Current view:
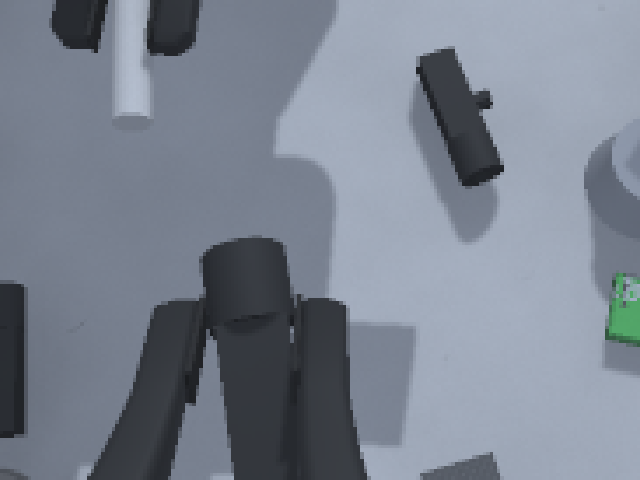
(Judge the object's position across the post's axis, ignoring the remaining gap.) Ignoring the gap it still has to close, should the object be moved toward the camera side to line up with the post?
No
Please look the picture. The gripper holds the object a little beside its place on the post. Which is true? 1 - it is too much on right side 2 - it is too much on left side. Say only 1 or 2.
1
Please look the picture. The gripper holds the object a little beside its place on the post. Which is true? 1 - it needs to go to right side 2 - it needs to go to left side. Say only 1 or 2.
2
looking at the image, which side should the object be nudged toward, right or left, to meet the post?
left
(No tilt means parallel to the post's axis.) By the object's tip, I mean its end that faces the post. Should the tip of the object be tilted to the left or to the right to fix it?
The tip should be tilted to the right.
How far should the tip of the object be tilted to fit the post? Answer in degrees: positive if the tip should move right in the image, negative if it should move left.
+5°
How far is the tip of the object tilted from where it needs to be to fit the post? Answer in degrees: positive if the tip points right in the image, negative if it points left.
-5°
